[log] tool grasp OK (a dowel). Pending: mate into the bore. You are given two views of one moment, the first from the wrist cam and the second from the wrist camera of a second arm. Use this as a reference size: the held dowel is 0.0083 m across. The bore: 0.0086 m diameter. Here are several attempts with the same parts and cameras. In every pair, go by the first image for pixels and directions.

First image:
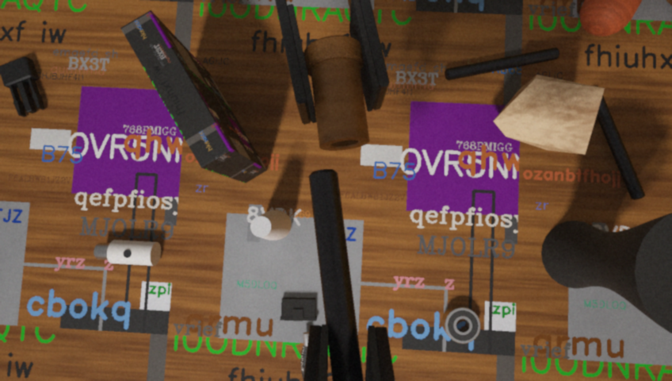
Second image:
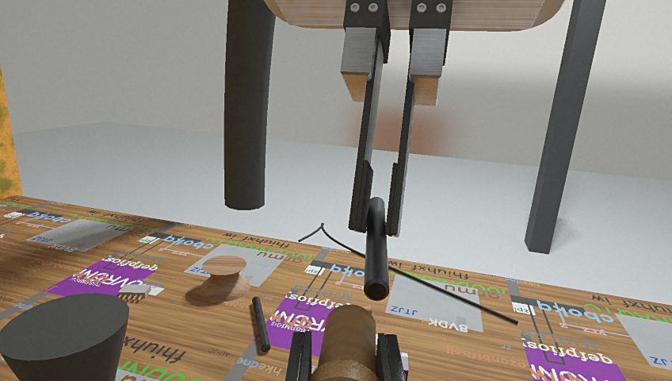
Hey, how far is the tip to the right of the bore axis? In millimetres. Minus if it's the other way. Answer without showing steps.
-7.3
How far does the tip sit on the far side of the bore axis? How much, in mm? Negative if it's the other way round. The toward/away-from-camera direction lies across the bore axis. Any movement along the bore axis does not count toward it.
-7.1
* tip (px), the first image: (322,171)
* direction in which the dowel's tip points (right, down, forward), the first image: [-0.12, -0.99, 0.11]

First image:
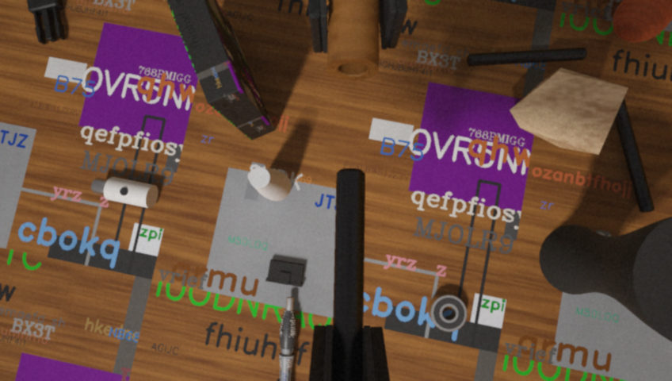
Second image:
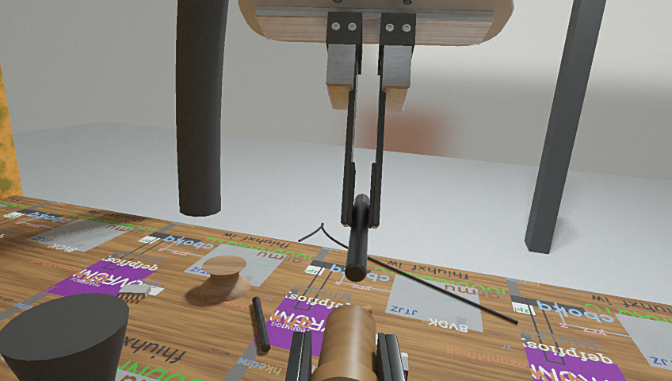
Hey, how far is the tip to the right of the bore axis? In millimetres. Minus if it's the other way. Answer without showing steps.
0.0
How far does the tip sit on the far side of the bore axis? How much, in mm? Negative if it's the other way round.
0.0
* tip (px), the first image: (351,170)
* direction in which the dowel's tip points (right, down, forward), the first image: [0.02, -0.99, 0.13]

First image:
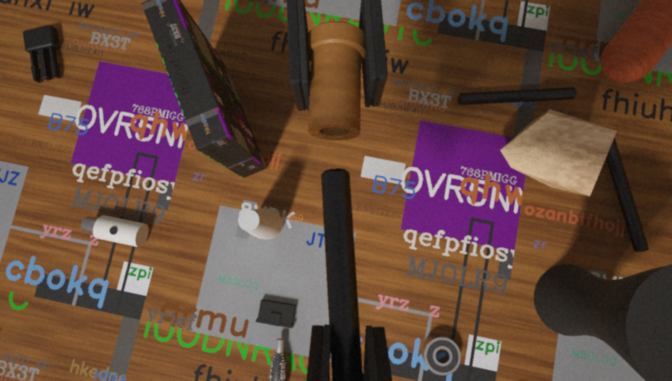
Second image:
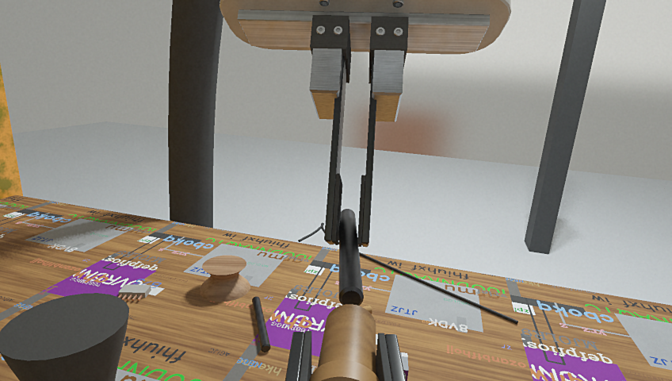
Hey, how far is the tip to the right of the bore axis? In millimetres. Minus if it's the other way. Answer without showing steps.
+0.5
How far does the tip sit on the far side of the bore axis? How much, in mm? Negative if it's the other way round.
-1.4
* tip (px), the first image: (335,170)
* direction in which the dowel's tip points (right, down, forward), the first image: [-0.06, -0.99, 0.13]

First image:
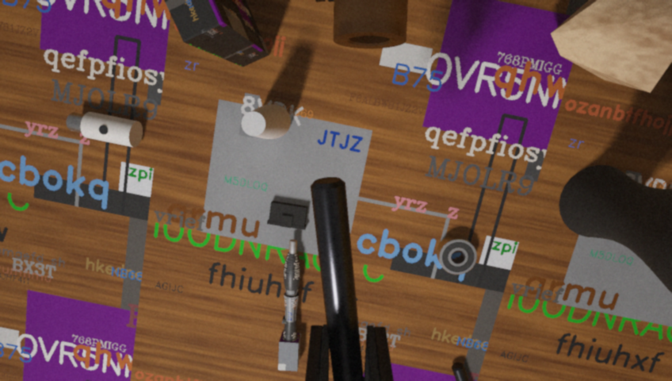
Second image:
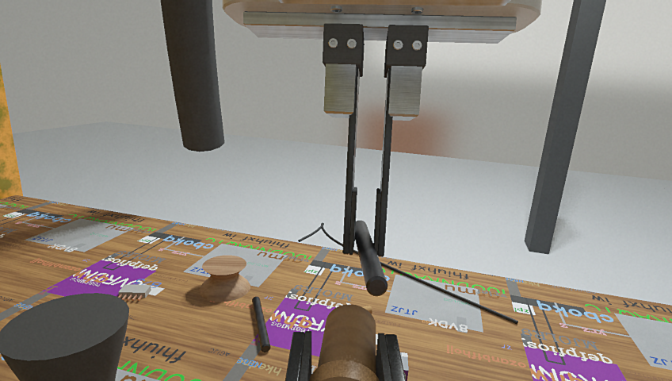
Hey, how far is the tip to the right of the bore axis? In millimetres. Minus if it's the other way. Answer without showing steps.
-8.5
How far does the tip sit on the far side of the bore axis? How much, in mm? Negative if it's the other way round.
+5.0
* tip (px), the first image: (327,180)
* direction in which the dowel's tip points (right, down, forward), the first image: [-0.10, -0.96, -0.27]

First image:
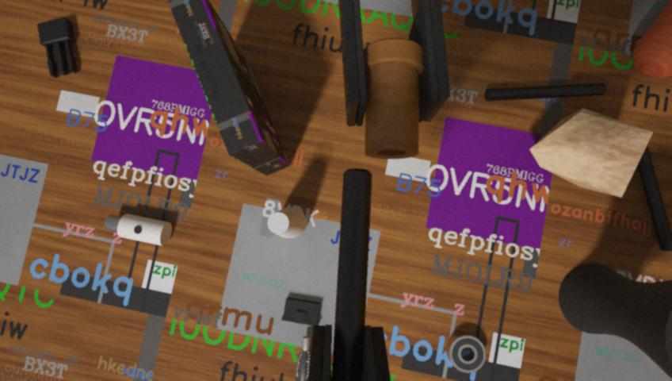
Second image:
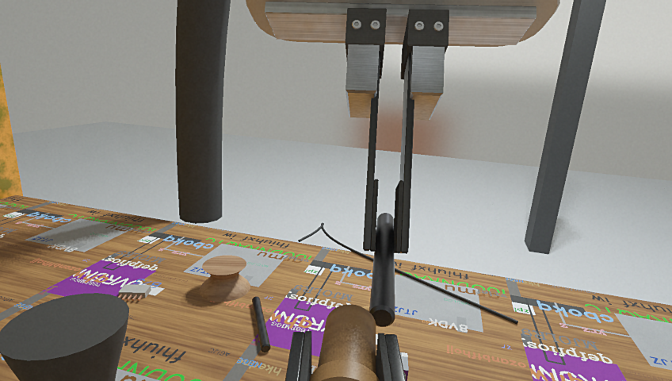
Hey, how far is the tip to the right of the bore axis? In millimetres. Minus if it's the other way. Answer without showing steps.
-9.4
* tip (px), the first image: (358,170)
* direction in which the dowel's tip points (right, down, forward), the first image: [0.06, -0.99, 0.13]

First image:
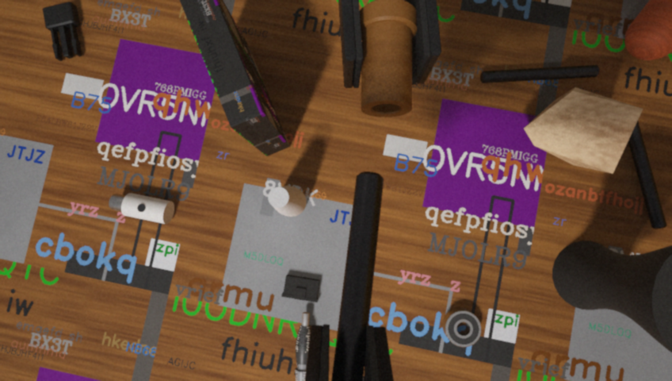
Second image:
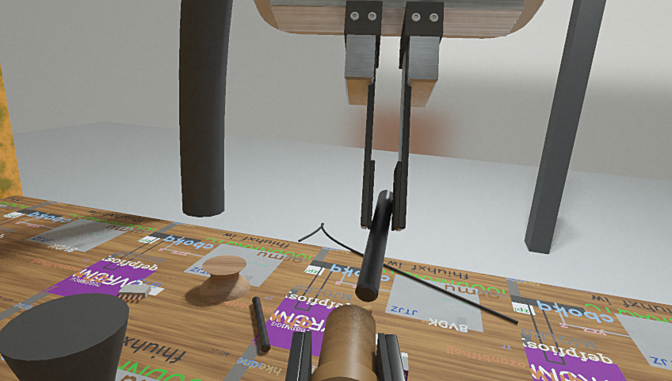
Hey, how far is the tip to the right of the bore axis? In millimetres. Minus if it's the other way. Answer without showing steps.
-4.5
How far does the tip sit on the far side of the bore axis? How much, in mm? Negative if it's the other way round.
+1.4
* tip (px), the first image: (370,174)
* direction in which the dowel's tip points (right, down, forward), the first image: [0.13, -0.96, 0.24]
